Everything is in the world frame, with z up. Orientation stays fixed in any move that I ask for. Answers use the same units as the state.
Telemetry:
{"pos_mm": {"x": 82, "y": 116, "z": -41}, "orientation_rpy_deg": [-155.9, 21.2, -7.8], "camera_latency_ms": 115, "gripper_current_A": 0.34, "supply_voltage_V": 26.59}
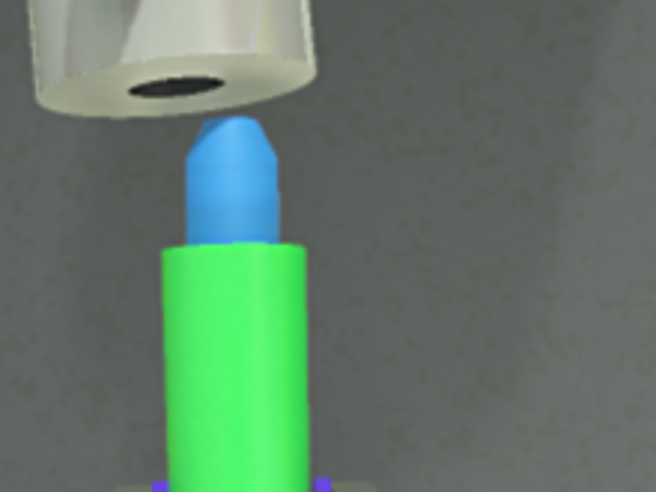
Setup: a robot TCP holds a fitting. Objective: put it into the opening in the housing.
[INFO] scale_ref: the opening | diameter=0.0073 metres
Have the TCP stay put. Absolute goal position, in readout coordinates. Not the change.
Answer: {"x": 82, "y": 116, "z": -41}
